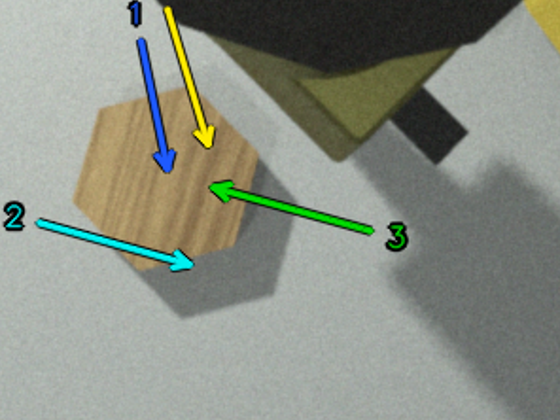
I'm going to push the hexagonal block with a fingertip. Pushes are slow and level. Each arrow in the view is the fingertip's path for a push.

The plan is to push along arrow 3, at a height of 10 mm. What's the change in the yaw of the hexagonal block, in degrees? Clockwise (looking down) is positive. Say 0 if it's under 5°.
0
